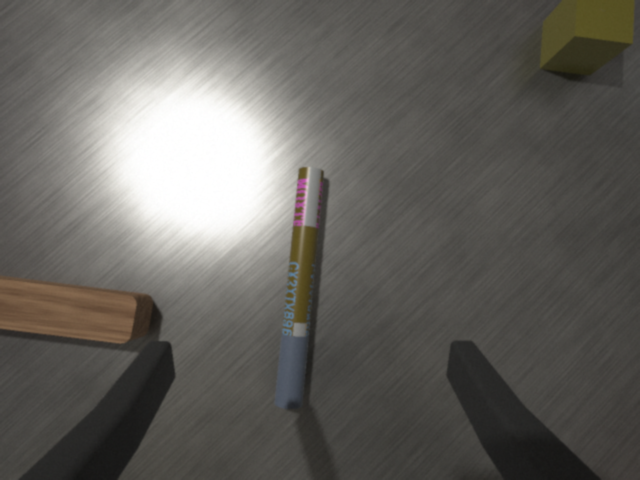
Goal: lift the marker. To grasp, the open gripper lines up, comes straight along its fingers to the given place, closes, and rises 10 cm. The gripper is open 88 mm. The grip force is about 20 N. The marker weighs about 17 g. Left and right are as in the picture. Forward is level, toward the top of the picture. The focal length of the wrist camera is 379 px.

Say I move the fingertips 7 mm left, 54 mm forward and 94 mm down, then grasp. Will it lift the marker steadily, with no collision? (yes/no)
no

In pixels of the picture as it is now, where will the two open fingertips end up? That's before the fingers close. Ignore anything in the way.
(224, 231) and (376, 232)

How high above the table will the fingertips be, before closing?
19 mm

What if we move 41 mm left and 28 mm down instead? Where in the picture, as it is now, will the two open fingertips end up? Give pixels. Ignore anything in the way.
(92, 346) and (319, 346)
